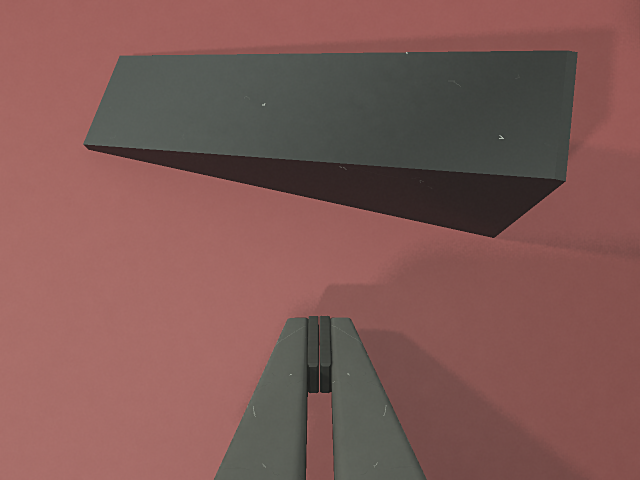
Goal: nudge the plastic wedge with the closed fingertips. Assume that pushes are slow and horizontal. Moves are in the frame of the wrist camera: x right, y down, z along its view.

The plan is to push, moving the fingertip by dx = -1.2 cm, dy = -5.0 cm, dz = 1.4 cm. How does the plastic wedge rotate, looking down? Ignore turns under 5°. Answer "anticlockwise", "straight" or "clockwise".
clockwise
